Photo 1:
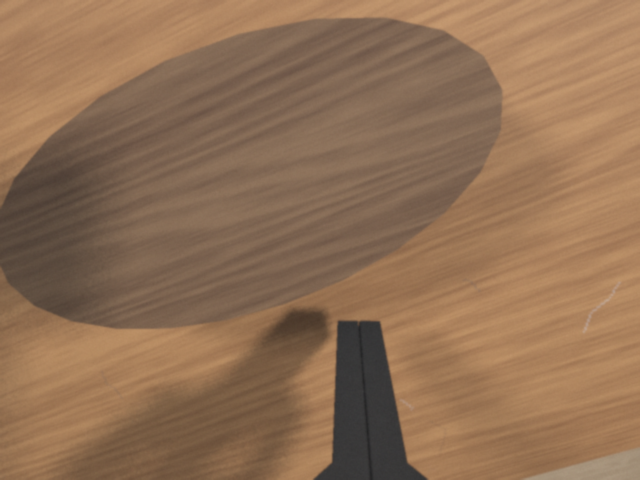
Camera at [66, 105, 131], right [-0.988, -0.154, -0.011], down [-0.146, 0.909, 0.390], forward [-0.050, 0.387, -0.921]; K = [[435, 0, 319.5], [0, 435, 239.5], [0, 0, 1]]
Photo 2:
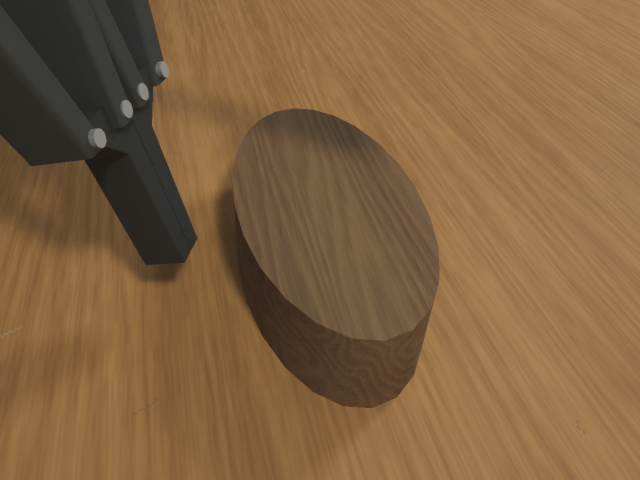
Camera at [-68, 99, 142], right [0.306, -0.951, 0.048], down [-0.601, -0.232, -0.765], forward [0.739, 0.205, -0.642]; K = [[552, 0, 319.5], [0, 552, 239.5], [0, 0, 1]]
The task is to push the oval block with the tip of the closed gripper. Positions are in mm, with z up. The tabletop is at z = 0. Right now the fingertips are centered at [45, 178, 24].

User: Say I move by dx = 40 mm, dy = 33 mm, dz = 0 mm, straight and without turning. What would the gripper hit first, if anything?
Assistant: Nothing
